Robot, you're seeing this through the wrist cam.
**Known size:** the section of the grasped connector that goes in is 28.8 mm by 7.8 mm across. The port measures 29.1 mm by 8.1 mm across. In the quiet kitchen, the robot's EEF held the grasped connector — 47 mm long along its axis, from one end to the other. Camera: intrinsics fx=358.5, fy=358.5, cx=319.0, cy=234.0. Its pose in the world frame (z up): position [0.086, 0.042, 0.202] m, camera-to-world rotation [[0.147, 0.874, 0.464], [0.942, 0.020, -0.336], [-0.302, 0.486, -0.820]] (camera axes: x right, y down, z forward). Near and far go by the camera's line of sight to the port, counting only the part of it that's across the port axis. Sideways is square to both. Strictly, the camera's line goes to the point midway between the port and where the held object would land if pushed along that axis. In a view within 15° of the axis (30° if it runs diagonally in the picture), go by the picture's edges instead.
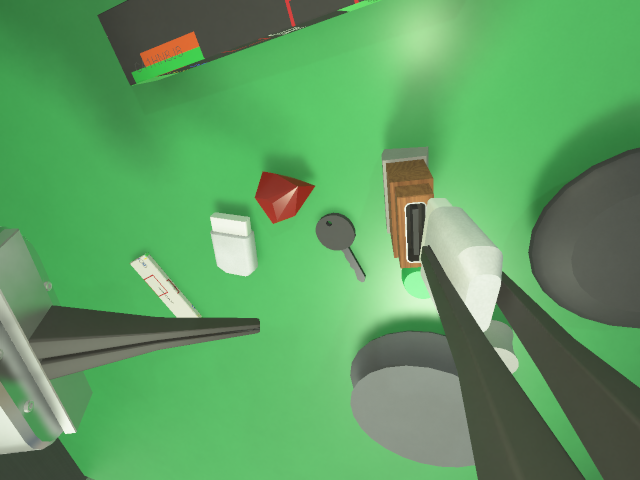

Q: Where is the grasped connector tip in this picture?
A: [432, 231]
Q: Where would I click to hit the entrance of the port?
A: [416, 233]
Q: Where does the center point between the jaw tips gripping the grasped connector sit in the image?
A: [447, 251]
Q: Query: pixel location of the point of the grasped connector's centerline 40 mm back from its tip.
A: [469, 290]
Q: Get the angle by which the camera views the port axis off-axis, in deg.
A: 30°
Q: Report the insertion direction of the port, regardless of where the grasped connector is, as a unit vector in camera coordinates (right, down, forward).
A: [0.10, -0.48, 0.87]
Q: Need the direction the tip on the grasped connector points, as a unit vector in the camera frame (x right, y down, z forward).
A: [0.00, -0.45, 0.89]
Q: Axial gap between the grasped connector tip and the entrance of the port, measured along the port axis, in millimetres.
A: 10.8 mm
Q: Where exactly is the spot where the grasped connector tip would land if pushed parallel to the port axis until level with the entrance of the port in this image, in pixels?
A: [428, 219]
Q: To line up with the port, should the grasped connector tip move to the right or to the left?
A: left
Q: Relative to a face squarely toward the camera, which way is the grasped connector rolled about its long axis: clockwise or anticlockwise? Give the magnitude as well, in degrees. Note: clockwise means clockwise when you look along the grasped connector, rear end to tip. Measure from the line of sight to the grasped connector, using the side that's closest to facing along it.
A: clockwise, 35°
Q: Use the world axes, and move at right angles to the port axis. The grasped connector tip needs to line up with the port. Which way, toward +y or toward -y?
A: -y
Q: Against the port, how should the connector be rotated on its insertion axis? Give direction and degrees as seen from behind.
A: Anticlockwise 8°
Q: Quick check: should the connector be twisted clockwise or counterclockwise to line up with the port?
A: counterclockwise
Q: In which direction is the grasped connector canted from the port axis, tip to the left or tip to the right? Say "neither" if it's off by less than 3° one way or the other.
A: left
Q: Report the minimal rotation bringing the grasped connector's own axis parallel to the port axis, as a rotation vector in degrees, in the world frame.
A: [6, 1, 0]
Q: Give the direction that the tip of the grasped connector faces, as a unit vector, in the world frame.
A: [0.02, -0.31, -0.95]
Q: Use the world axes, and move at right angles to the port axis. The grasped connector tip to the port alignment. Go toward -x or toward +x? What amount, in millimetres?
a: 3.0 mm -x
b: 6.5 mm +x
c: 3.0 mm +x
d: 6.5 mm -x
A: b
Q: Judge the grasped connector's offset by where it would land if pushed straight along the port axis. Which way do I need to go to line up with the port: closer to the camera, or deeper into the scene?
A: Deeper into the scene.
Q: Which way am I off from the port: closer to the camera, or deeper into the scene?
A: Closer to the camera.
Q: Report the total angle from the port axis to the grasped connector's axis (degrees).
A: 6°
